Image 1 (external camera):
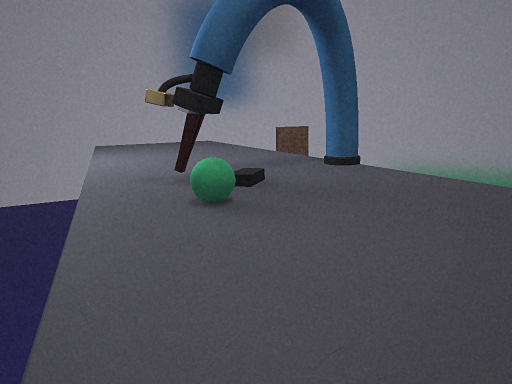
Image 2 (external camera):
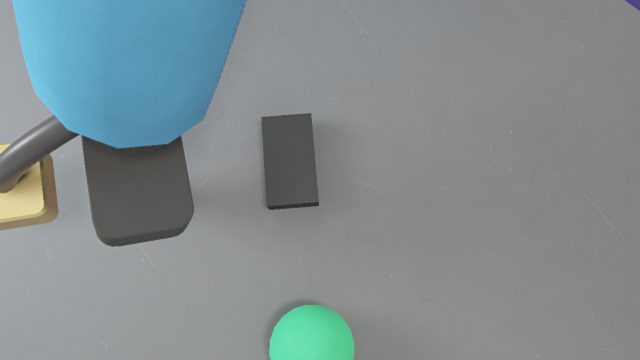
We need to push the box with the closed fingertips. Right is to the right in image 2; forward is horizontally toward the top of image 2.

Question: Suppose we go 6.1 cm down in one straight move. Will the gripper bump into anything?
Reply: Yes
